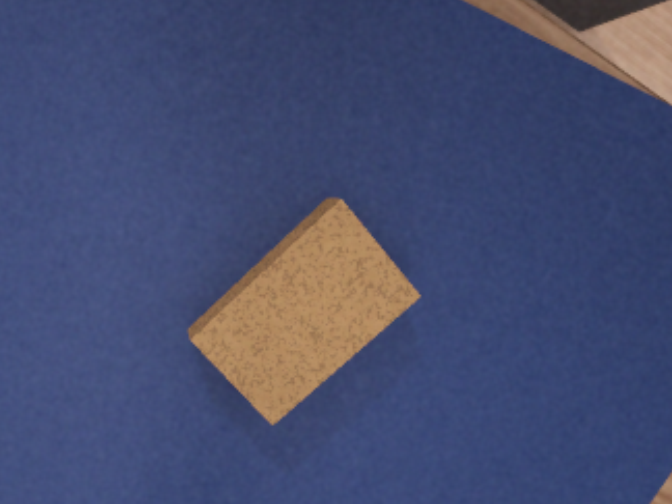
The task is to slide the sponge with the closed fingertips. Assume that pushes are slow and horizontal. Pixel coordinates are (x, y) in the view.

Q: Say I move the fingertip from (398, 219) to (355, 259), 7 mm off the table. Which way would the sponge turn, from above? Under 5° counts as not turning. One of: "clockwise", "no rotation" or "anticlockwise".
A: no rotation
